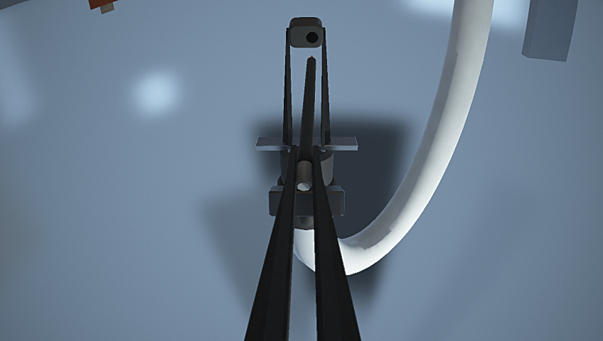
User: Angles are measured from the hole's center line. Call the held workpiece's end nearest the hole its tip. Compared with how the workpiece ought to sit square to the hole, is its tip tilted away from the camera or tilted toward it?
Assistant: Toward it
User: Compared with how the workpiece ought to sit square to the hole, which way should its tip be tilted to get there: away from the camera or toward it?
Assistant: Away from the camera
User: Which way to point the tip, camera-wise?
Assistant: Away from the camera.
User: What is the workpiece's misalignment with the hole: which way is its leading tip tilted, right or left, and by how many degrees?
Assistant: Right, 3 degrees
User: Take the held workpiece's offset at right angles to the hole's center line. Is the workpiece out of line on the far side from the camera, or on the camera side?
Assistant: On the far side from the camera, 6.3 mm.
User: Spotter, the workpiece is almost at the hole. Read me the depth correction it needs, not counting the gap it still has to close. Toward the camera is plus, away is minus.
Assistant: +6.3 mm
